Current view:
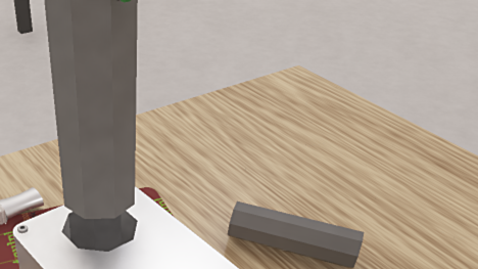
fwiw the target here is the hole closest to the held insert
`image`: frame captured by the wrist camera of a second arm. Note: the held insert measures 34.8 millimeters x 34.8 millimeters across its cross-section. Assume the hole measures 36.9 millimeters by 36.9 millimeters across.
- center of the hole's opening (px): [100, 226]
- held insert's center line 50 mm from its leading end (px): [95, 105]
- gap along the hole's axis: 13.7 mm
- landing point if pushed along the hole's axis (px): [100, 217]
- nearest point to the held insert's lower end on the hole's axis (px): [99, 204]

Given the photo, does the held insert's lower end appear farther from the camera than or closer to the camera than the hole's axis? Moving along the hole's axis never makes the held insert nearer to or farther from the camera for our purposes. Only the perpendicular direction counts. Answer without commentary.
farther

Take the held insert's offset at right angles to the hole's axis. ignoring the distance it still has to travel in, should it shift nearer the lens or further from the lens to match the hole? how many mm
nearer the lens, 6.8 mm
